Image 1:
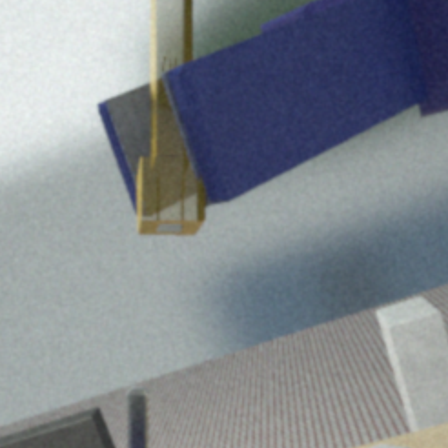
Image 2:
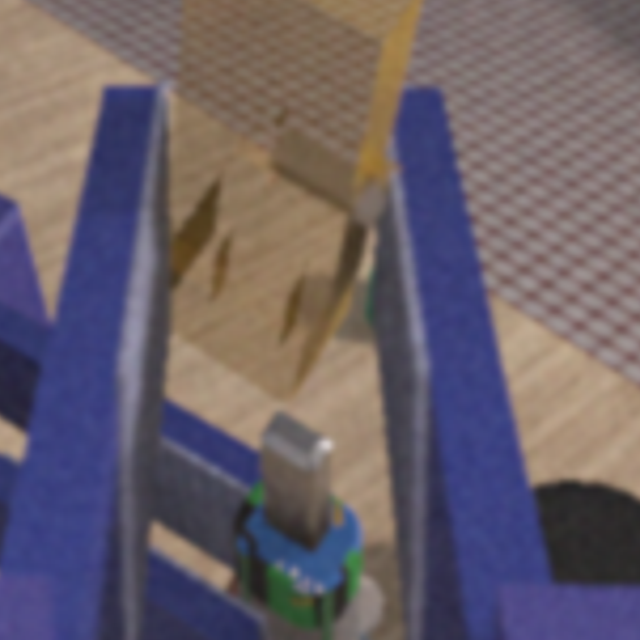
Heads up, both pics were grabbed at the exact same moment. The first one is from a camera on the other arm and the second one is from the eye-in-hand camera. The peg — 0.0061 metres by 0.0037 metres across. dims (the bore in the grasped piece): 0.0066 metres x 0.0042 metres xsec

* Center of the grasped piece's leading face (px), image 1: [170, 228]
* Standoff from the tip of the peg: 26.5 mm
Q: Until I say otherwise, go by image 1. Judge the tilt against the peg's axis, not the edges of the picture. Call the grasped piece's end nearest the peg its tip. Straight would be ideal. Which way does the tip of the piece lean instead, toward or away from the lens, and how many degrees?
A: Toward the lens, 7°
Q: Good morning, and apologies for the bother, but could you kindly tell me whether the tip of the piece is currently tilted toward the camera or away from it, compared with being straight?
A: Toward
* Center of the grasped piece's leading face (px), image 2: [252, 315]
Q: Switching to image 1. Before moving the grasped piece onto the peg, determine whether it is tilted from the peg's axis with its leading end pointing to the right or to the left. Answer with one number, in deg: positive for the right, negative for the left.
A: 0
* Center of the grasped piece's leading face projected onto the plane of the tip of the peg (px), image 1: [170, 387]
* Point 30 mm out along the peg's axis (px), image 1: [136, 206]
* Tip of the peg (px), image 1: [137, 387]
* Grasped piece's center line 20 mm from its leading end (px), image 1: [170, 105]
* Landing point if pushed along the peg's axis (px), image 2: [261, 482]
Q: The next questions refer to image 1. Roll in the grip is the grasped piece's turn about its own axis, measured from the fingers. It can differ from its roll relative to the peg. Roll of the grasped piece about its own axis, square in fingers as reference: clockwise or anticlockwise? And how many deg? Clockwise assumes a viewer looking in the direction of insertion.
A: Clockwise, 31°
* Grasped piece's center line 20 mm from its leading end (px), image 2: [273, 176]
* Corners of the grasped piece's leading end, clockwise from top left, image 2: [220, 228], [351, 307], [288, 409], [152, 323]
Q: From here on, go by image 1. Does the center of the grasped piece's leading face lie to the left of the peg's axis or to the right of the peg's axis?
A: Right
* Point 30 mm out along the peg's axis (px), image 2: [290, 240]
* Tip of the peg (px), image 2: [295, 435]
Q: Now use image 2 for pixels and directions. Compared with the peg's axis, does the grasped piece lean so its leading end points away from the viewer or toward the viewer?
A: Away
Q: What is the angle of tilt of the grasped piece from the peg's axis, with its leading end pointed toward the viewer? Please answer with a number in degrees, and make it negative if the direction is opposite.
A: -5
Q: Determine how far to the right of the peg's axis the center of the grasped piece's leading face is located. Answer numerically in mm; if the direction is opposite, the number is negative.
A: -3.3
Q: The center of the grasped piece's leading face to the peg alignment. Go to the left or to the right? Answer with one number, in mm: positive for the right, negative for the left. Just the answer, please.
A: 3.3
